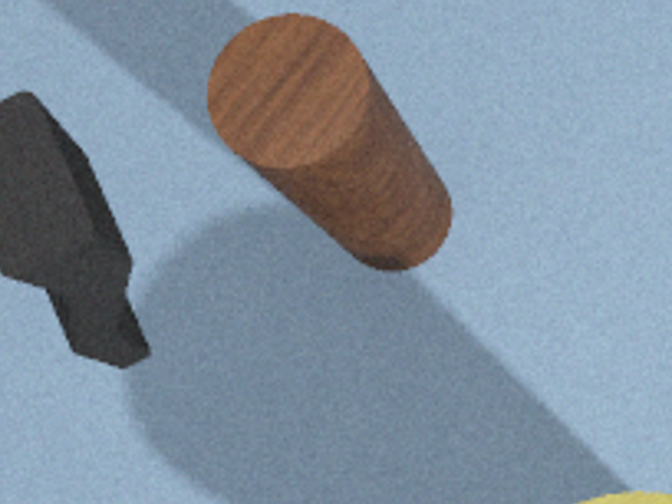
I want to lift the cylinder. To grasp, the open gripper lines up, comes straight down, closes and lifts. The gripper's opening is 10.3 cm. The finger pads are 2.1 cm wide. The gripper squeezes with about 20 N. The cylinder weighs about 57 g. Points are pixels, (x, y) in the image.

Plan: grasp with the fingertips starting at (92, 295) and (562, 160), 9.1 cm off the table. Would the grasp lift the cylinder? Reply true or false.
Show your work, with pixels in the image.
Way in: clear.
The fingers overlap it by 2.7 cm from their tips.
They only catch its edge, so the first finger pushes it aside.
Answer: false
